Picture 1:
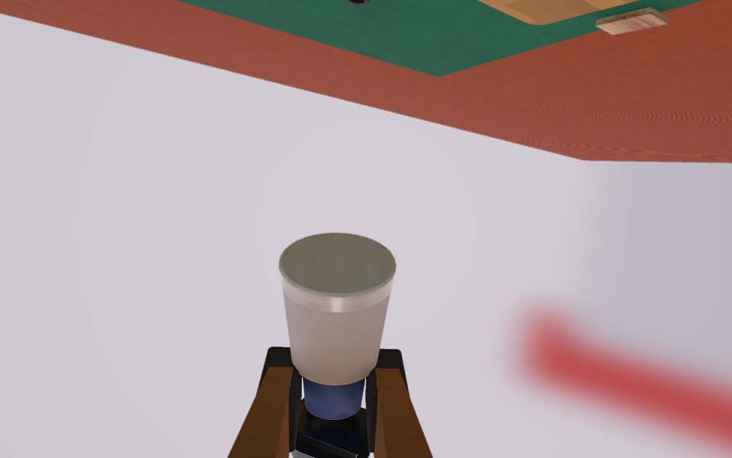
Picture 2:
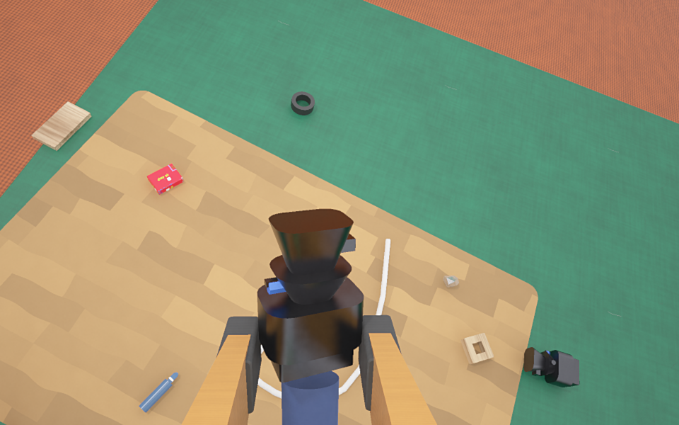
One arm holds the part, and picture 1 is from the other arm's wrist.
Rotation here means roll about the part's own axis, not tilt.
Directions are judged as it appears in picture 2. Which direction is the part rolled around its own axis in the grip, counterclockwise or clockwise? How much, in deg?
Counterclockwise, 19 degrees

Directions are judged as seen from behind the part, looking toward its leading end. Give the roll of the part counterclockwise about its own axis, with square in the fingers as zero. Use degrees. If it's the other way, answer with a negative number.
19
